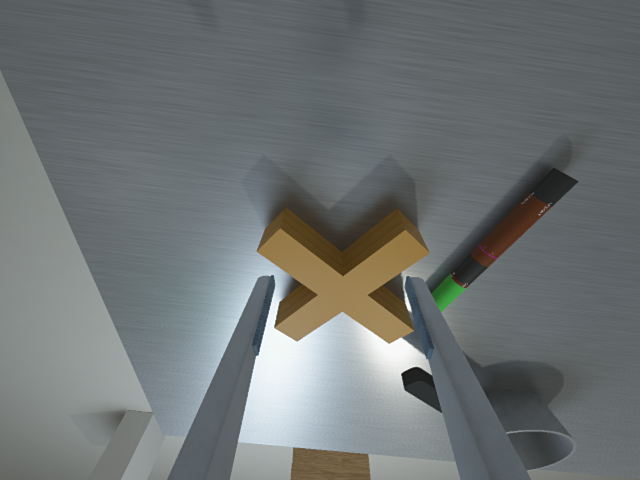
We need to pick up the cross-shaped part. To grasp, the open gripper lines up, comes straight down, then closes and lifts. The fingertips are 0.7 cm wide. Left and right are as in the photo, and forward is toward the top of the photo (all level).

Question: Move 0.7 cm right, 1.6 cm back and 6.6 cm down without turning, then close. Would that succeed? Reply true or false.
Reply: false

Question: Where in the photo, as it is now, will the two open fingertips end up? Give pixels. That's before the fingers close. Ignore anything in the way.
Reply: [302, 235] and [391, 235]
